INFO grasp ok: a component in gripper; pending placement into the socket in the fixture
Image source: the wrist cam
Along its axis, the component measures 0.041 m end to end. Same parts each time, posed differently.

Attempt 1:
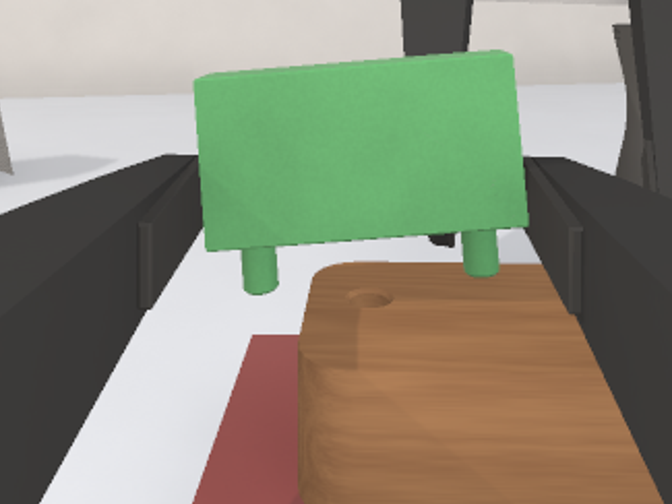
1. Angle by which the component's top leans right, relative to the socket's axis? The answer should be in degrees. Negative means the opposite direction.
-5
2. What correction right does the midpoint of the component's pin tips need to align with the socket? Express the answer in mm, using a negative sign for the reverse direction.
20
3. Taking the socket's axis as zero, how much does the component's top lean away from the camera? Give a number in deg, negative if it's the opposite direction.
1
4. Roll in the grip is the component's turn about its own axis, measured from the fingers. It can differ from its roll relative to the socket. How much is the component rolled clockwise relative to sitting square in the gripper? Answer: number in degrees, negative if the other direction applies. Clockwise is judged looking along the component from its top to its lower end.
0

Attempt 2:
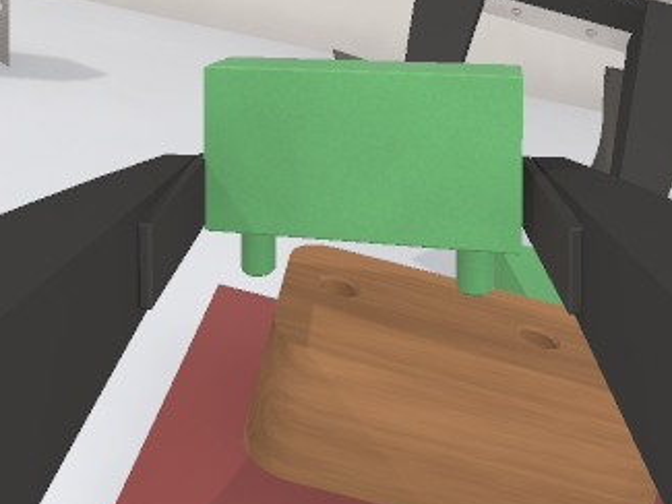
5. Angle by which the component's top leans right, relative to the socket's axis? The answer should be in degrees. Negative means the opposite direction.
-14
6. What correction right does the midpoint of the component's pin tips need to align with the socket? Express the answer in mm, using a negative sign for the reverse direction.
16
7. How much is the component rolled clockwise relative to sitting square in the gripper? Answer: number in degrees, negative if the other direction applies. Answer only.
10

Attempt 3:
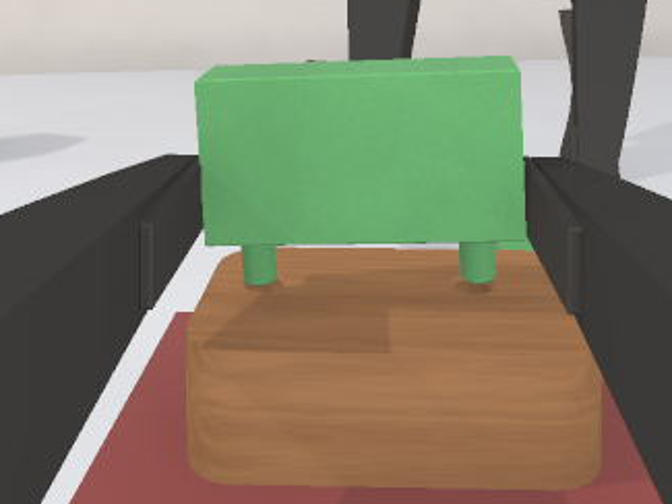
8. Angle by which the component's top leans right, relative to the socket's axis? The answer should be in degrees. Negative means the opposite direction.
-3
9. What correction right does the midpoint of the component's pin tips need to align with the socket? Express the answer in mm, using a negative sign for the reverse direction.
0
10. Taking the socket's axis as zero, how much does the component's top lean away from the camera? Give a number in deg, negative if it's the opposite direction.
-3
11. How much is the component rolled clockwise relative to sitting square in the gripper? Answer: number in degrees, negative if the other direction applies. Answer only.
3

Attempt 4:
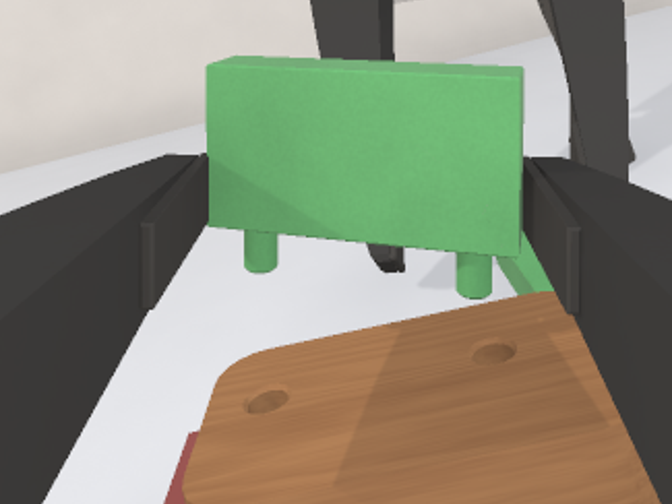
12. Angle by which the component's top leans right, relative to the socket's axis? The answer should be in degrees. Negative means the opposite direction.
12
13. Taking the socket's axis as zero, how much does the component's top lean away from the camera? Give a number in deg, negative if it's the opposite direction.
-1
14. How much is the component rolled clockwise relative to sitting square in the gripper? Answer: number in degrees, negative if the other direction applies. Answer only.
14

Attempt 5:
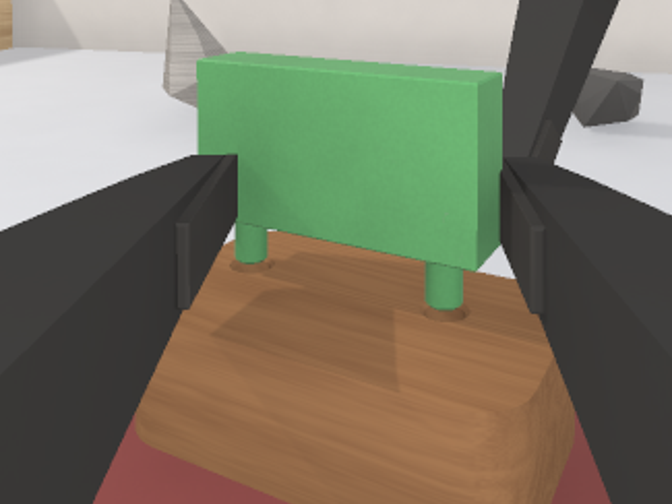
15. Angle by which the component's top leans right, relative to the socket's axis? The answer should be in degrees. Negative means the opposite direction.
0
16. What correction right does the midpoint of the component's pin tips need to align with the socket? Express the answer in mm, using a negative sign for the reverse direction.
0
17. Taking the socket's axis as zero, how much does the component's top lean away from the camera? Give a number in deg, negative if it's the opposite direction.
0
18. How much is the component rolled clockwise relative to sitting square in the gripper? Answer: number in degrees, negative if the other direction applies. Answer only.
27

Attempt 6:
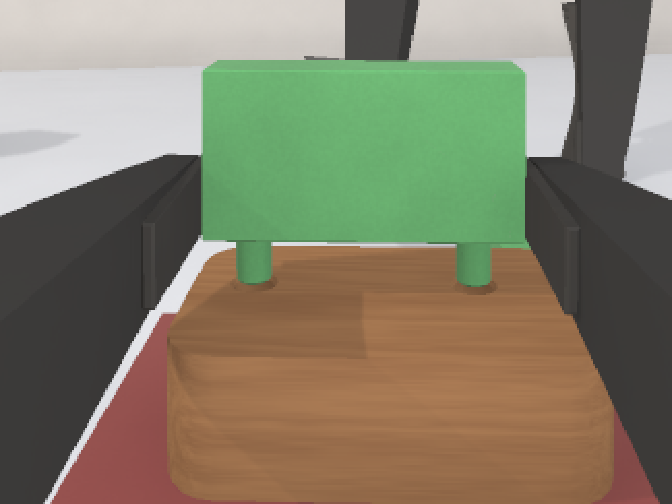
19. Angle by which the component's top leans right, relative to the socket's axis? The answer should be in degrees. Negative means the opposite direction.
0
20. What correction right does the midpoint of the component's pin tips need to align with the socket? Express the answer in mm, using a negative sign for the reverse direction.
0
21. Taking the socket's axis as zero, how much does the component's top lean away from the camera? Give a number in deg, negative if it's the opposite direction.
0
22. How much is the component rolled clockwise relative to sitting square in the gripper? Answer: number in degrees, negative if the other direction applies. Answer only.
0

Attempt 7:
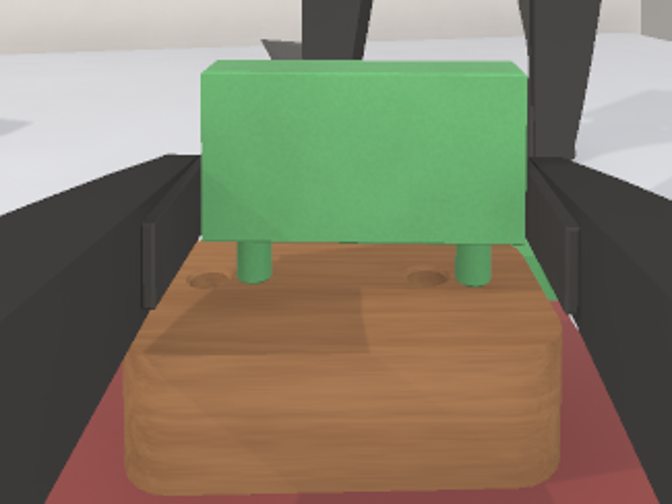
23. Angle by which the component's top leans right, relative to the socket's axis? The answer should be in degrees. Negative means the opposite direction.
0
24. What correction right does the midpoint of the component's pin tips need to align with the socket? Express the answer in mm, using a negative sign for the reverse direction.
-8
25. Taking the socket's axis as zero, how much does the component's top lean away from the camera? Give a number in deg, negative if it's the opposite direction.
0
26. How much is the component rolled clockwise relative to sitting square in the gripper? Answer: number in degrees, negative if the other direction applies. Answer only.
0

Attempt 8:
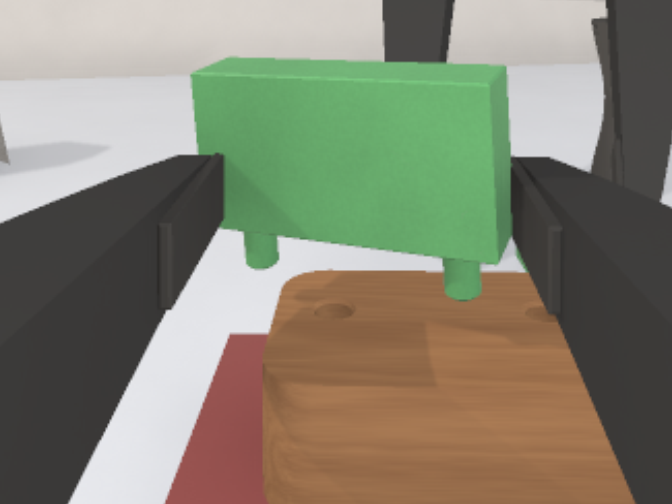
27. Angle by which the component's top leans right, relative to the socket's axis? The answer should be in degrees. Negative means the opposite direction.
-4
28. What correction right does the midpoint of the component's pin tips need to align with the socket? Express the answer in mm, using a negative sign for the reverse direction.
16
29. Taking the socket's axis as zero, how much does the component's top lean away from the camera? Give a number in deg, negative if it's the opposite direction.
-5
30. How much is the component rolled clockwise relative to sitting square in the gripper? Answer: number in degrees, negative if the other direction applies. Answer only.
21
